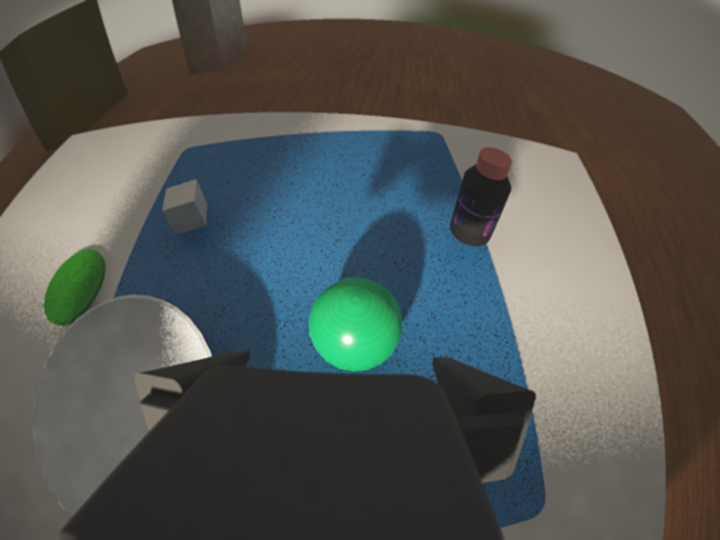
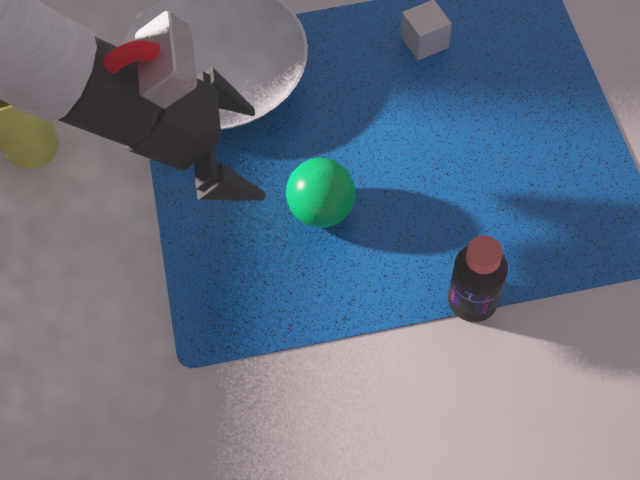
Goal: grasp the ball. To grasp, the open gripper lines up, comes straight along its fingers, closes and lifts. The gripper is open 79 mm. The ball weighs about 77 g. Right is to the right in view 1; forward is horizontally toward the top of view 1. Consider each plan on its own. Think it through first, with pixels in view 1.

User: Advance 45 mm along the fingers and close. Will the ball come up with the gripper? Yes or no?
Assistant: Open fingertips: (276, 322) and (416, 326)
Their height above the table: 67 mm
Way in: clear.
Between the pads: nothing. They close 8 mm short of it.
Answer: No

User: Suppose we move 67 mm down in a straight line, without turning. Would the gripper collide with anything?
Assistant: Path of the gripper's tip: (339, 360) to (345, 396)
Height above the table: 98 mm to 31 mm
Nothing is in the way.
Answer: No.
